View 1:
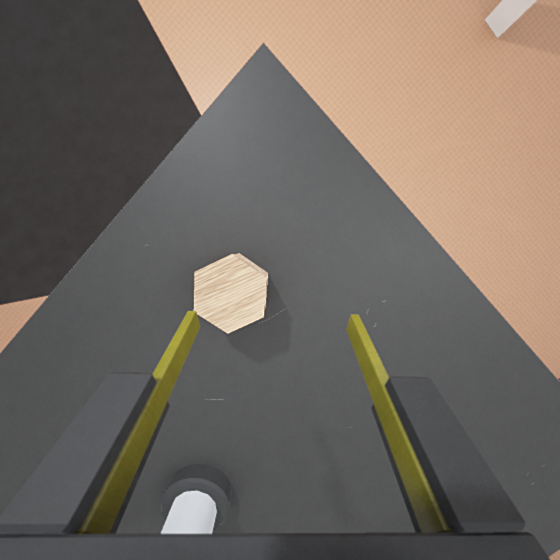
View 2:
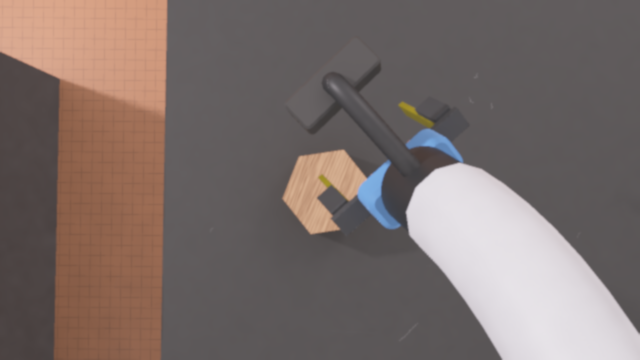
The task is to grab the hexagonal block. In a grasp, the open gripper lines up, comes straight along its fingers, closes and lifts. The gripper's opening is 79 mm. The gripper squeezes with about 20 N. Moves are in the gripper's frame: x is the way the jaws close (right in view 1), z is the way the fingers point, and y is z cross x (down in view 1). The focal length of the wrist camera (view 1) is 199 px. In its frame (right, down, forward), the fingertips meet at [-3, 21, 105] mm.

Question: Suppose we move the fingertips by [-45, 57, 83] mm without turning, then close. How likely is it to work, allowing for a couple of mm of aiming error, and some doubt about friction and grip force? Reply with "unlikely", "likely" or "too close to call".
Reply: likely

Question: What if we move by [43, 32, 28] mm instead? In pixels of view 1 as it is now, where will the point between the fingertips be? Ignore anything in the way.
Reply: [331, 325]
